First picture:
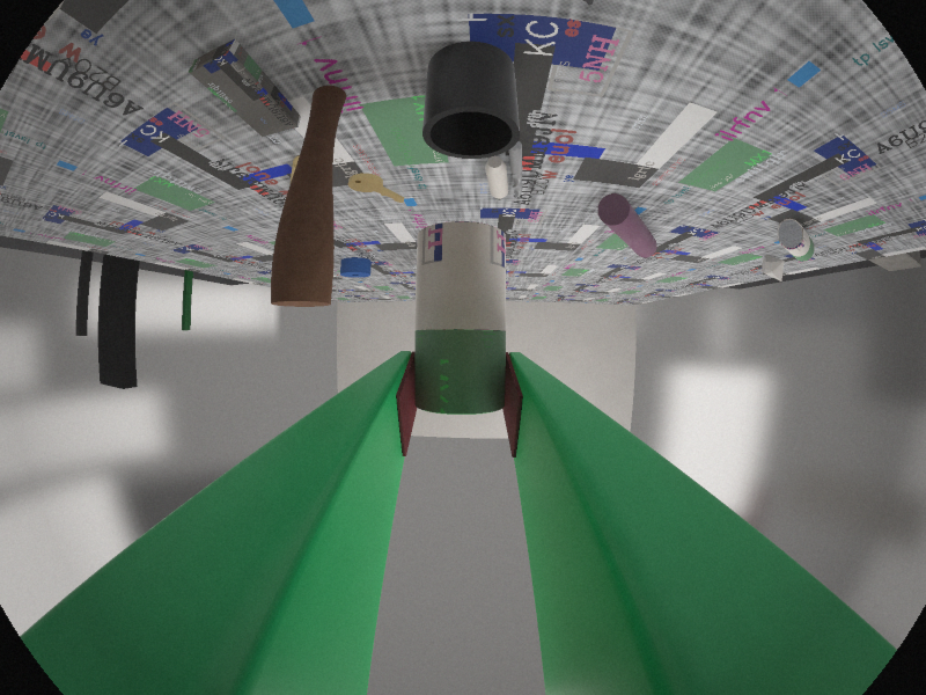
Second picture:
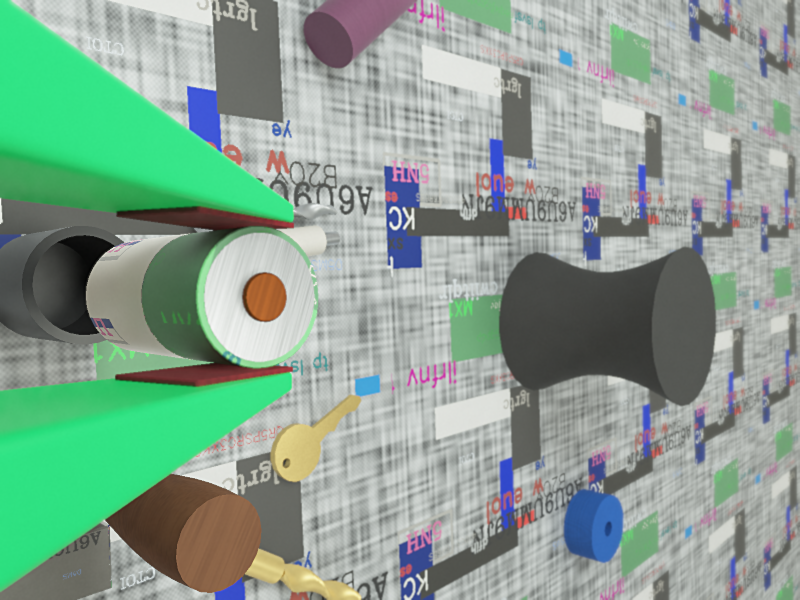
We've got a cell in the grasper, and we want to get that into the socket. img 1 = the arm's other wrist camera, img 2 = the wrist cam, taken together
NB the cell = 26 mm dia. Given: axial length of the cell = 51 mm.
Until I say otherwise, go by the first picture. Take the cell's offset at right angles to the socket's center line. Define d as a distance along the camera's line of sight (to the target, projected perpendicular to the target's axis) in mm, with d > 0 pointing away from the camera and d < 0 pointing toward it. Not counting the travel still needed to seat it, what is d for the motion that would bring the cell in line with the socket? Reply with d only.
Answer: 2

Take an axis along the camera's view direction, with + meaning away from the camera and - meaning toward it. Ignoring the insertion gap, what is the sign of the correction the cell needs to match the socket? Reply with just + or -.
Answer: +

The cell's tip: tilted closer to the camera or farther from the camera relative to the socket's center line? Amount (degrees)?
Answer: farther, 1°
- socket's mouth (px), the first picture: [471, 135]
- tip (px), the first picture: [461, 235]
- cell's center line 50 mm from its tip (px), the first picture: [459, 405]
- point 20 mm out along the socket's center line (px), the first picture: [471, 186]
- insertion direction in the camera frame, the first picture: [0.01, -1.00, -0.04]
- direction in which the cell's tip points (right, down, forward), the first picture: [0.01, -1.00, -0.02]
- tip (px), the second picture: [142, 296]
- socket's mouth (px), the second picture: [86, 285]
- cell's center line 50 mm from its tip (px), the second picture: [263, 297]
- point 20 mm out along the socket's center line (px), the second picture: [117, 284]
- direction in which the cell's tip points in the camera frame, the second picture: [-0.71, -0.01, 0.71]
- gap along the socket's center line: 37 mm
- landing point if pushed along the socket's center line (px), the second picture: [80, 295]
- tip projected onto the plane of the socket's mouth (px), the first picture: [462, 133]

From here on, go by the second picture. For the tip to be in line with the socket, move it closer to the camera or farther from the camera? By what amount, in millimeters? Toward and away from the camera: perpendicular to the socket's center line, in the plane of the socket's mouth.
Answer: farther, 2 mm
